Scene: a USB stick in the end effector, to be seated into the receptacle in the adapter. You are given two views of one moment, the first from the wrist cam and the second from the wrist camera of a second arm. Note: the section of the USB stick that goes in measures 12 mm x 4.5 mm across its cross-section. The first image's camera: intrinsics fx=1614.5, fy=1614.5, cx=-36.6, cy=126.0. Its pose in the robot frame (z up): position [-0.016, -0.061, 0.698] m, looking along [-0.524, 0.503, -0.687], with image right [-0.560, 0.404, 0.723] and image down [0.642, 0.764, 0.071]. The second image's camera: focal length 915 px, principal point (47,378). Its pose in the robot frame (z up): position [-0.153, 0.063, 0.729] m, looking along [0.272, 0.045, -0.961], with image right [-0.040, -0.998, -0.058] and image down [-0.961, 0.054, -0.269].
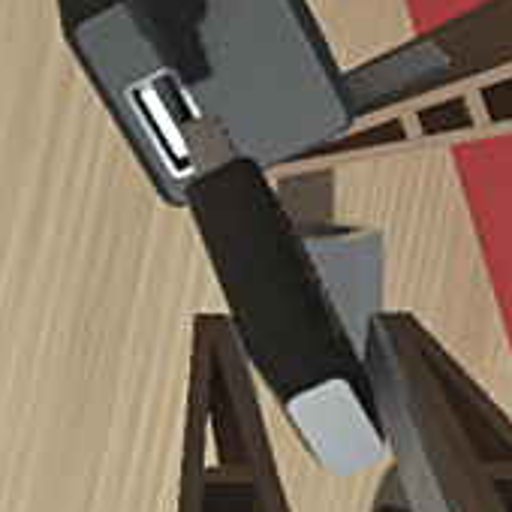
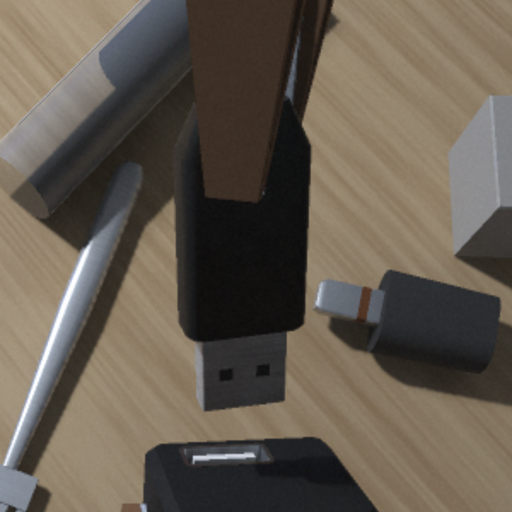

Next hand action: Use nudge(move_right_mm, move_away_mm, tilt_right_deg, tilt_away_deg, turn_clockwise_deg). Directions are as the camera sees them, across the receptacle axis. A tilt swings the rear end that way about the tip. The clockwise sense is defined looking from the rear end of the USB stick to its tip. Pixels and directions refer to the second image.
nudge(-1.4, 3.6, 4, 5, 0)

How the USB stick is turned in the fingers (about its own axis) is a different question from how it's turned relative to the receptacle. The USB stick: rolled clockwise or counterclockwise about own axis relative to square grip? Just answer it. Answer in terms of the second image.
counterclockwise
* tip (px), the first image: (217,156)
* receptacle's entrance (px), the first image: (173,123)
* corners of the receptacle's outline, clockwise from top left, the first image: (129,91), (169,71), (216,154), (177,173)
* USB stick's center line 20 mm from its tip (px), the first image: (267,269)
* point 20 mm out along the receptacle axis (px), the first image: (197,216)
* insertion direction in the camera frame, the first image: [-0.01, -0.49, 0.87]
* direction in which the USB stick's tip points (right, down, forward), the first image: [-0.11, -0.53, 0.84]
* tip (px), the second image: (240,400)
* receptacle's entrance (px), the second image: (226,454)
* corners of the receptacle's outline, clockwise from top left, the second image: (182,448), (261,445), (270,461), (189,464)
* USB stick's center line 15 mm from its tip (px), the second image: (240,305)
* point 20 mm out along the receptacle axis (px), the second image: (236,334)
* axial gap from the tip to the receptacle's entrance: 11 mm
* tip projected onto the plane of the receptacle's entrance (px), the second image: (234,467)
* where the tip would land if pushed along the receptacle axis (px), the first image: (203,107)
